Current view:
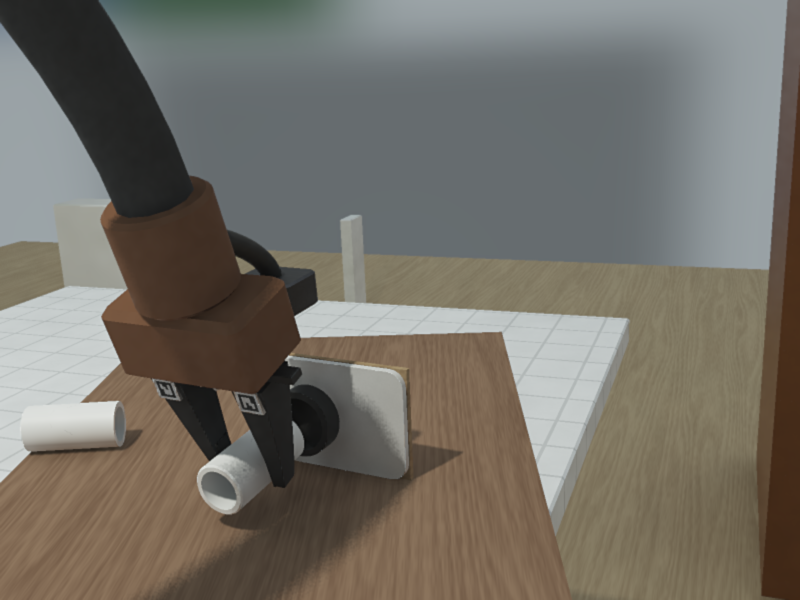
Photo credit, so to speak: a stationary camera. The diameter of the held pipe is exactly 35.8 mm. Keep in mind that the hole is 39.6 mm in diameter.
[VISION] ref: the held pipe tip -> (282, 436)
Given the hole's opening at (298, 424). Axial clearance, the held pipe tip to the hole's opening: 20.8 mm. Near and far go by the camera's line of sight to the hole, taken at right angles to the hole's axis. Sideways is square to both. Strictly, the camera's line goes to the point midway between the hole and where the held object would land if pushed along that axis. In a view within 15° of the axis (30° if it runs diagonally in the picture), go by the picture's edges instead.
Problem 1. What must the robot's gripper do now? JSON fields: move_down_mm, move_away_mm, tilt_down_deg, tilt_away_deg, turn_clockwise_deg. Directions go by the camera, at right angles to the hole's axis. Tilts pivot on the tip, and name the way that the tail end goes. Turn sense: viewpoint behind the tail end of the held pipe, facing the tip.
{"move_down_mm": -0.8, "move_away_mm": -0.5, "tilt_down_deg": -5, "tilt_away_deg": -4, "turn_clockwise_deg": 0}
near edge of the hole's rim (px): (316, 412)
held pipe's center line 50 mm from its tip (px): (239, 473)
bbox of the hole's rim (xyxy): [275, 398, 322, 450]
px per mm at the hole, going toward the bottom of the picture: 1.4
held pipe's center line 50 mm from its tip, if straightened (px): (238, 466)
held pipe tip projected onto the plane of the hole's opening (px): (298, 425)
